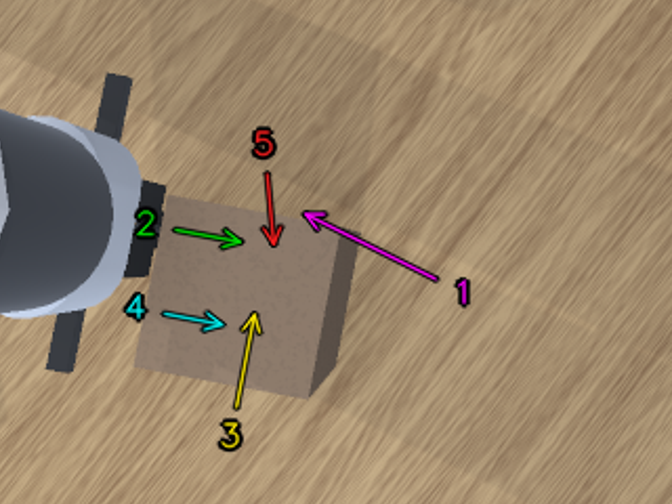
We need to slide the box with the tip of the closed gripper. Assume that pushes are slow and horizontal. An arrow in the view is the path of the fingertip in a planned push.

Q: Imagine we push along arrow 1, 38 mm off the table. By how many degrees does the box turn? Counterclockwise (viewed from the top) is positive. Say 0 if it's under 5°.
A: 31
